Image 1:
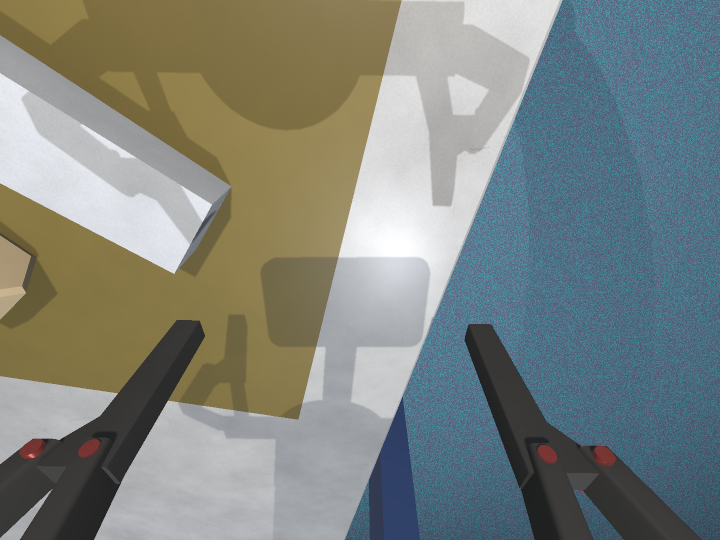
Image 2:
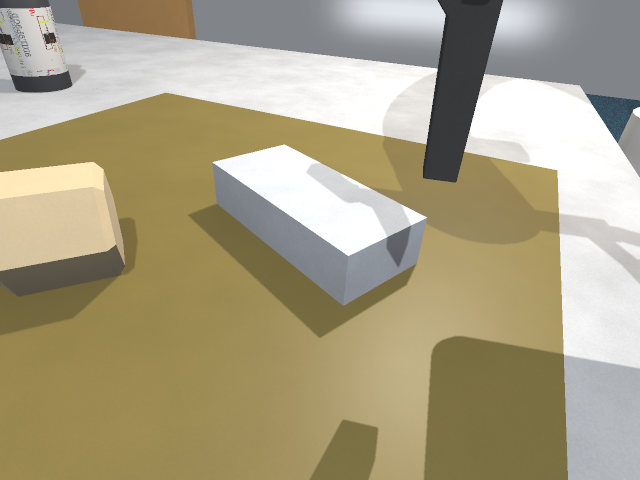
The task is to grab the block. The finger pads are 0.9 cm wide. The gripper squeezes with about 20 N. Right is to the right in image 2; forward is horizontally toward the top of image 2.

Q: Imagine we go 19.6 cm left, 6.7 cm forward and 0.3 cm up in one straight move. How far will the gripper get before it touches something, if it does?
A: All the way
